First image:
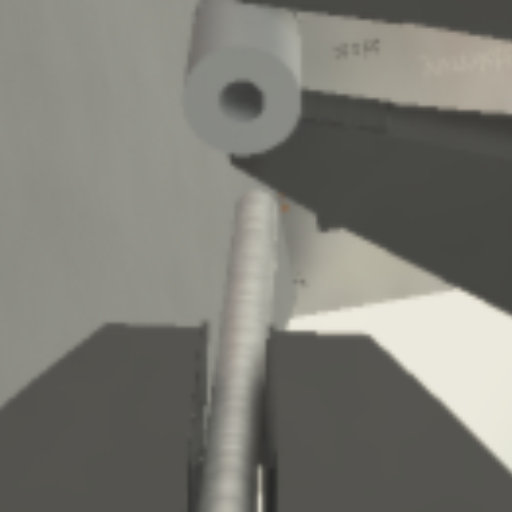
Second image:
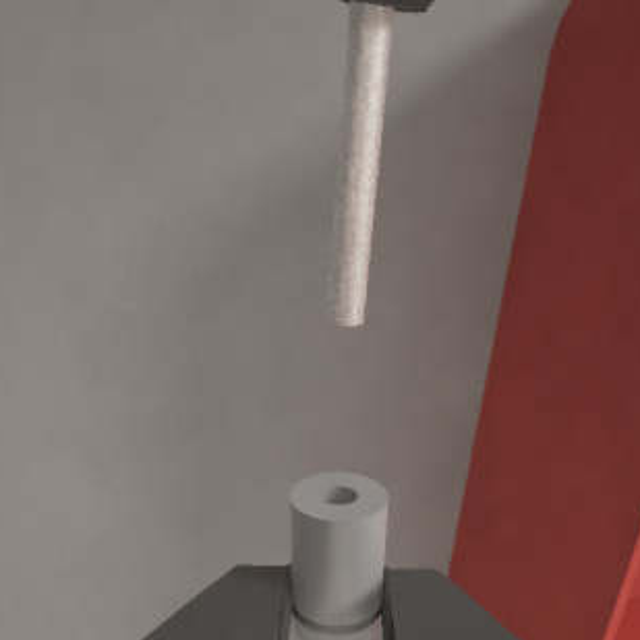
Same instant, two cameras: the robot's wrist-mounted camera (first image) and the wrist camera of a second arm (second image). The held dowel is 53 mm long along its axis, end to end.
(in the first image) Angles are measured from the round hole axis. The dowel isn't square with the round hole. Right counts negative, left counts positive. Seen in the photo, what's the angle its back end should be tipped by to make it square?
-2°
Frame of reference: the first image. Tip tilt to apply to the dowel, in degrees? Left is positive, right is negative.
+2°
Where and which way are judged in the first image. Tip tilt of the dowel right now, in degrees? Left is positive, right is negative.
-2°
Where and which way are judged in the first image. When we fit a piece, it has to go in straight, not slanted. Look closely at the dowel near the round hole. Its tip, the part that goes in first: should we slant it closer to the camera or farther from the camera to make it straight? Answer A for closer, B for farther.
A
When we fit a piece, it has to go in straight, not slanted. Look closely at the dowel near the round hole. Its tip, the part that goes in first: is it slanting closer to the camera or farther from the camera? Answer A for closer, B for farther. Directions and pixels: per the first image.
B
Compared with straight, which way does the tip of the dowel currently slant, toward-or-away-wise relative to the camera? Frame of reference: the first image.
Away from the camera
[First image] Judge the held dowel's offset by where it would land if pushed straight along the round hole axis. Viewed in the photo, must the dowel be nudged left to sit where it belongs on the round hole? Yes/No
Yes
